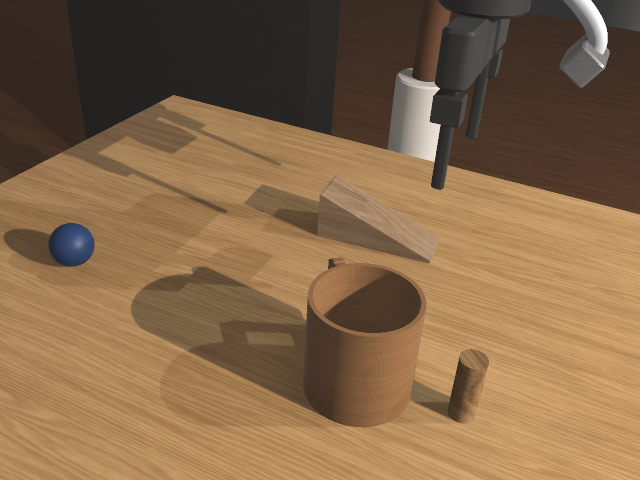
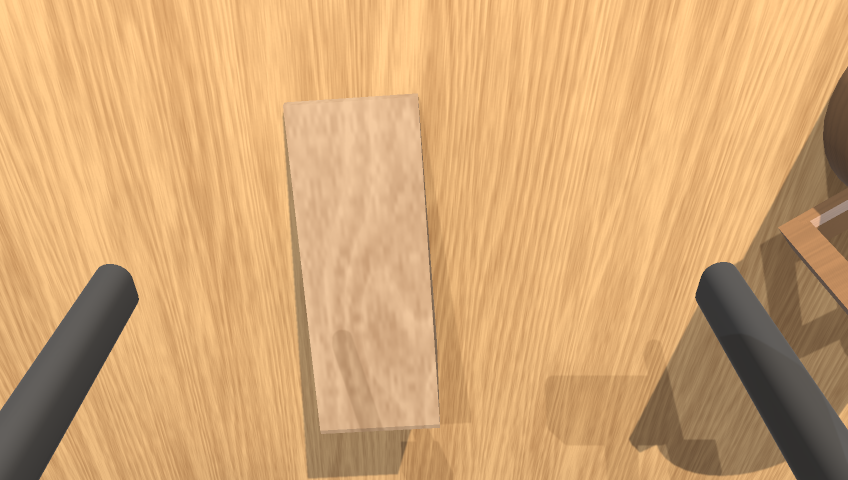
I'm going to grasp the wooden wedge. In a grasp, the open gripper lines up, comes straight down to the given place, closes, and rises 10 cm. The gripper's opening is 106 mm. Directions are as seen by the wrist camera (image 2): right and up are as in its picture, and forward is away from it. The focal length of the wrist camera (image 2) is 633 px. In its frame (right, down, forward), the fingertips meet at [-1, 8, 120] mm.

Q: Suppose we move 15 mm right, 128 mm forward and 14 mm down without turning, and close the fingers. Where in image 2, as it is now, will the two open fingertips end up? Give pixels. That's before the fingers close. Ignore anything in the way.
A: [324, 294] and [594, 293]

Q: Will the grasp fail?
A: Yes
